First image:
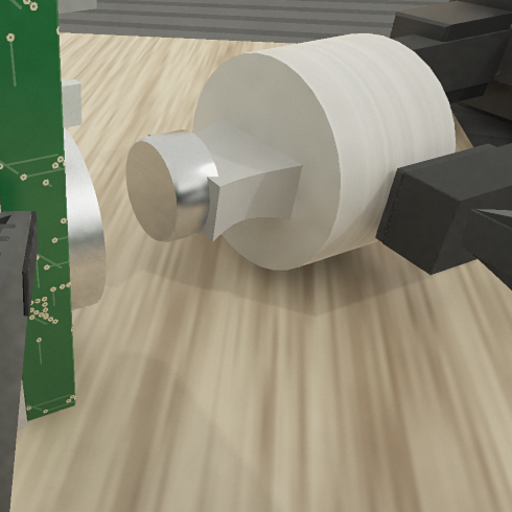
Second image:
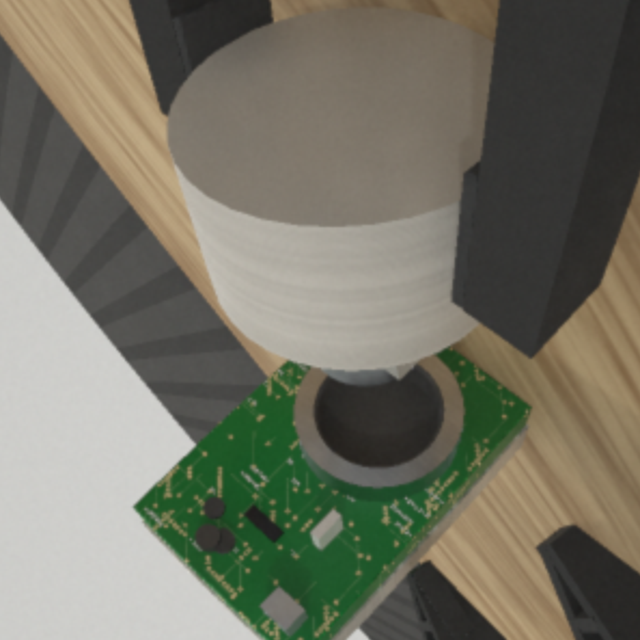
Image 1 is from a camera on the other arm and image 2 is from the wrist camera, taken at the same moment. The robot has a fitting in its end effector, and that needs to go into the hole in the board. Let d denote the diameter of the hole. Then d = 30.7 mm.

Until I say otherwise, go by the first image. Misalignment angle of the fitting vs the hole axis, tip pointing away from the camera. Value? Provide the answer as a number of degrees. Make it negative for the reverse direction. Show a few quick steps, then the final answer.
Tip at [149, 191]
50 mm back along its center line: [308, 151]
If it were straight, that would be at [312, 154]
The difference has a component of 3.5 px away from the camera
At about 2.61 px/mm, that's 3.5 / 2.61 = 1.3 mm
Its rear end leans asin(1.3 / 50) = 1° that way, so its tip points towards the camera
Answer: -1
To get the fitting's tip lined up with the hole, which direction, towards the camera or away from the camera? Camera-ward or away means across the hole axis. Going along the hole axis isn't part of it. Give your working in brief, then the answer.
The first image: tip at [149, 191], hole at [68, 214]
The second image: tip at [367, 338], hole at [378, 408]
Let g be the gap along the axis, d the offset away from the first image's camera, and s the offset downward in the first image
s ≈ -0.9 mm
In the first image it looks 21.0 mm out along the axis: 0.96 g - 0.28 d = 21.0
In the second image it looks 15.8 mm out along the axis: 0.48 g + 0.85 d + 0.2 s = 15.8
Solving: g = 23.5 mm, d = 5.5 mm
Answer: towards
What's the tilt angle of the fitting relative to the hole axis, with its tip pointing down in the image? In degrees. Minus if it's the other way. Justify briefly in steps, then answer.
Tip at [149, 191]
50 mm back along its center line: [308, 151]
If it were straight, that would be at [312, 154]
The difference has a component of 3.3 px up in the image
At about 3.63 px/mm, that's 3.3 / 3.63 = 0.9 mm
Its rear end leans asin(0.9 / 50) = 1° that way, so its tip points down in the image
Answer: 1
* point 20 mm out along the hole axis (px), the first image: [146, 196]
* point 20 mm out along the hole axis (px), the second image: [377, 365]
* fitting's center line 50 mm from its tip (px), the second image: [354, 172]
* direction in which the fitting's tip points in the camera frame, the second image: [0.00, 0.44, 0.90]
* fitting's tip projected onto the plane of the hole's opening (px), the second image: [370, 390]
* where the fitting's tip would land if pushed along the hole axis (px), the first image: [61, 212]
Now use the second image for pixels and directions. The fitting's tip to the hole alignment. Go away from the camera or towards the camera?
towards
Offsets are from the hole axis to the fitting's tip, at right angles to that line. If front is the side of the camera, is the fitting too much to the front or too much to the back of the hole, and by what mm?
Too much to the back, 5.2 mm.
